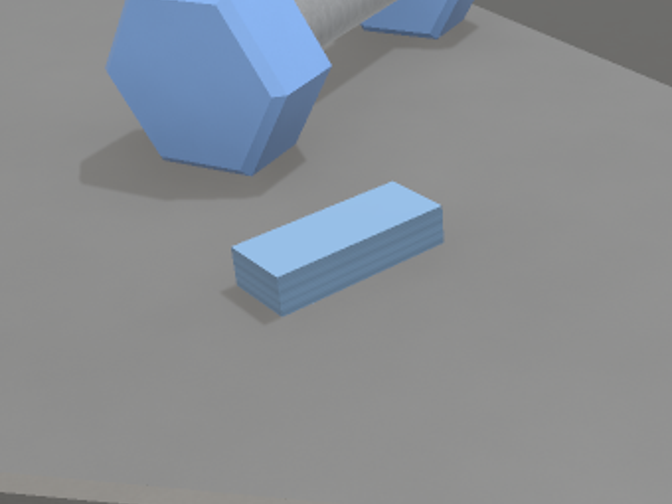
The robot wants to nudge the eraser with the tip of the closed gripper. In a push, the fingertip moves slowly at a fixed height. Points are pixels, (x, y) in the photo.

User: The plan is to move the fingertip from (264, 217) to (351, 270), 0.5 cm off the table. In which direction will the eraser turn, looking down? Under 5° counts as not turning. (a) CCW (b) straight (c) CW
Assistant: a
